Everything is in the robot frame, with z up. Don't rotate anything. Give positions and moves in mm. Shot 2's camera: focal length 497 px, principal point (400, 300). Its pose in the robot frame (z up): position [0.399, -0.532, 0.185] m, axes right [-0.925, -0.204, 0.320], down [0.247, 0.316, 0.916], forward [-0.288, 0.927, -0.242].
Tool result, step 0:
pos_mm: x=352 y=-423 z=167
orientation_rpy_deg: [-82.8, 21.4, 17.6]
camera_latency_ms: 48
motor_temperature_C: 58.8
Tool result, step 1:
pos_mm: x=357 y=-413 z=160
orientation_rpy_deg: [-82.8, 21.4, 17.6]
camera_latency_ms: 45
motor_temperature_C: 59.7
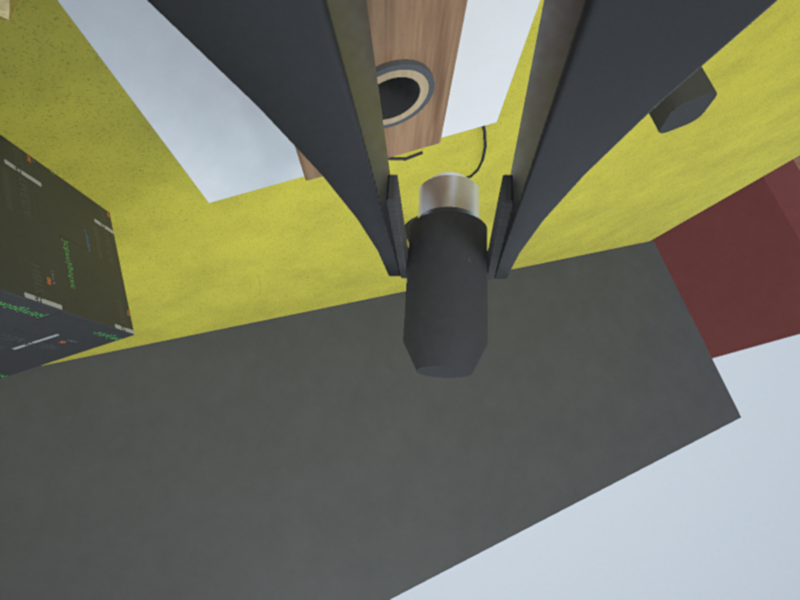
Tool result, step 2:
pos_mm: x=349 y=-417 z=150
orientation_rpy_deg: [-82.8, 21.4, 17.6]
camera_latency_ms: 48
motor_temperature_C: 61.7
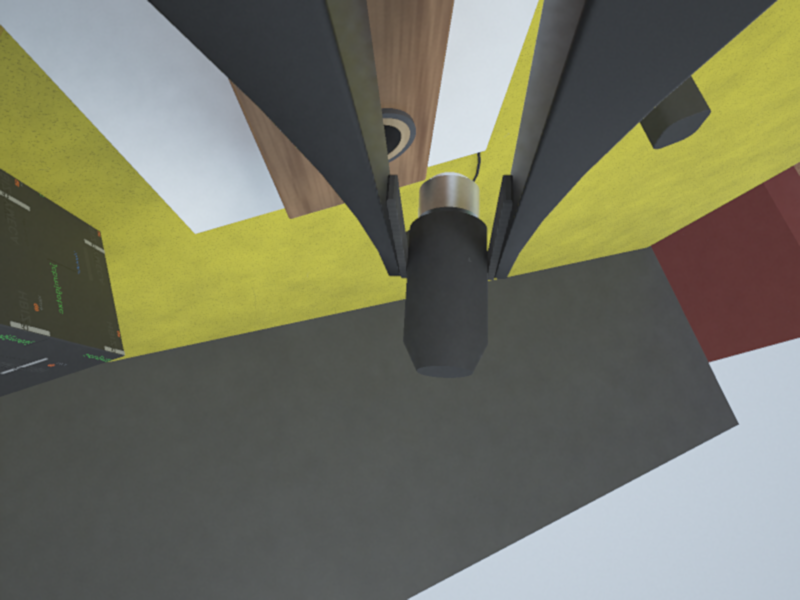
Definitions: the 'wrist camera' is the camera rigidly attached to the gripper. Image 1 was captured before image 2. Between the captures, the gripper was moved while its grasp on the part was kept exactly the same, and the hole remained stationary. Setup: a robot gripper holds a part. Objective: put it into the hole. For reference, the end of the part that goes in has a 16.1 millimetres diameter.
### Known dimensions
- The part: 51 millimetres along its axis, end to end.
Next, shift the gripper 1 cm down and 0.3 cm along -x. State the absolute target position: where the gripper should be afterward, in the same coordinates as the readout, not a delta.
x=346 y=-417 z=140
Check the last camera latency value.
48 ms
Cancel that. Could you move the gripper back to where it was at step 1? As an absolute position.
x=357 y=-413 z=160
